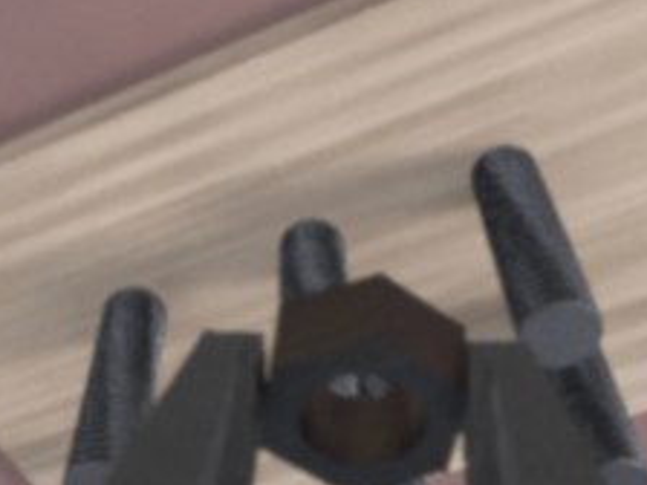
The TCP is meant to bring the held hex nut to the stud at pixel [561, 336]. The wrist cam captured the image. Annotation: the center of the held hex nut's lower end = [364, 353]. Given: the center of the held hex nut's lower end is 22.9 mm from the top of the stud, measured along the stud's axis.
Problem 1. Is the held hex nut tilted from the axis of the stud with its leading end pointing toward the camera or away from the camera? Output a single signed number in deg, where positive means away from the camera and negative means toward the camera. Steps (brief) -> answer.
Leading end at [364, 353]
10 mm back along its center line: [362, 421]
If it were straight, that would be at [371, 418]
The difference has a component of 0.5 px away from the camera
At about 7.57 px/mm, that's 0.5 / 7.57 = 0.1 mm
Its tail end leans asin(0.1 / 10) = 1° that way, so its leading end points toward the camera
Final answer: -1
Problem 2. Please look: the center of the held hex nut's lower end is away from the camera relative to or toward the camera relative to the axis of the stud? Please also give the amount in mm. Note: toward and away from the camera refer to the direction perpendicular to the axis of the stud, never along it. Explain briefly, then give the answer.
Leading end at [364, 353], stud at [561, 336]
Gap along the axis ≈ 22.9 mm
Pushed straight on, it lands at [352, 235]
Its miss has a component of 148.0 px toward the camera
Scale that way ≈ 6.16 px/mm
Offset = 148.0 / 6.16 = 24.0 mm
Final answer: 24.0 mm toward
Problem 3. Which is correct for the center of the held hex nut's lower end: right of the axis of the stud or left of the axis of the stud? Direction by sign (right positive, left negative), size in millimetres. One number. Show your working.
Leading end at [364, 353], stud at [561, 336]
Gap along the axis ≈ 22.9 mm
Pushed straight on, it lands at [352, 235]
Its miss has a component of 178.7 px left
Scale that way ≈ 7.8 px/mm
Offset = 178.7 / 7.8 = 22.9 mm
Final answer: -22.9
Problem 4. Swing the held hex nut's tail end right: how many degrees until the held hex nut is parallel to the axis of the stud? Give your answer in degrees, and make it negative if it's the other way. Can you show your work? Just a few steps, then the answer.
Leading end at [364, 353]
10 mm back along its center line: [362, 421]
If it were straight, that would be at [371, 418]
The difference has a component of 9.6 px left
At about 10.19 px/mm, that's 9.6 / 10.19 = 0.9 mm
Its tail end leans asin(0.9 / 10) = 5° that way, so its leading end points right
Final answer: 5
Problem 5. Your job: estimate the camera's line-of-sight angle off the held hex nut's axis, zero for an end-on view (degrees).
42
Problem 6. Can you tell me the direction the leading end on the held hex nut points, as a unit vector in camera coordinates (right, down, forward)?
[0.05, -0.63, 0.78]
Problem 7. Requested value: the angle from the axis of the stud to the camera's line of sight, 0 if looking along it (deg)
41
